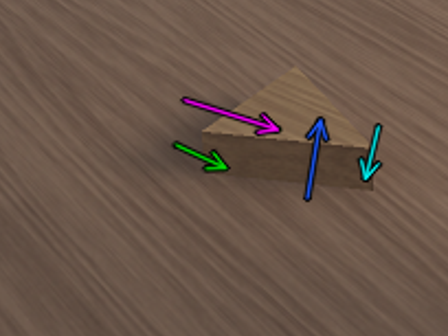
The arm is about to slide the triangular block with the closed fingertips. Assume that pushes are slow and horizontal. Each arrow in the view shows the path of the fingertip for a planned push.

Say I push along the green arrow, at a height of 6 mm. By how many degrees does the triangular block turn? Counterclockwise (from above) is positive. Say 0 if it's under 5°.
18

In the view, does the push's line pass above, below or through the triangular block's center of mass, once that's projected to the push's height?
Below it

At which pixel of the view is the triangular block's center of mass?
(290, 134)
